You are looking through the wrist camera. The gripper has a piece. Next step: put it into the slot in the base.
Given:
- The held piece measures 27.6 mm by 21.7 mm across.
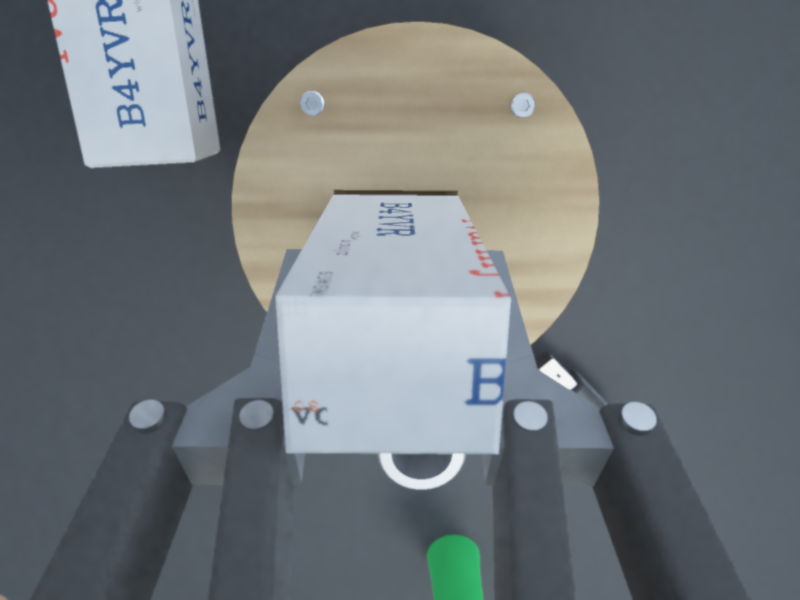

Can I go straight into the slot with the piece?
Yes. It's lined up and straight, so guide it straight in.
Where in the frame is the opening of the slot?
[395, 238]
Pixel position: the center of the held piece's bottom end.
[395, 242]
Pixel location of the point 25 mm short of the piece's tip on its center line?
[394, 276]
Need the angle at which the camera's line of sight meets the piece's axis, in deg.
15
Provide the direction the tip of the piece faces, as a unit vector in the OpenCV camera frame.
[0.00, -0.35, 0.94]
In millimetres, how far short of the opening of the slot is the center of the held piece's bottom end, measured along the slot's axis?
Hard to tell when looking along the axis: probably 0 to 8 mm. A side view would settle it.
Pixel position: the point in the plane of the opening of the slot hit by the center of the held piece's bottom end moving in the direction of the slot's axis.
[395, 239]
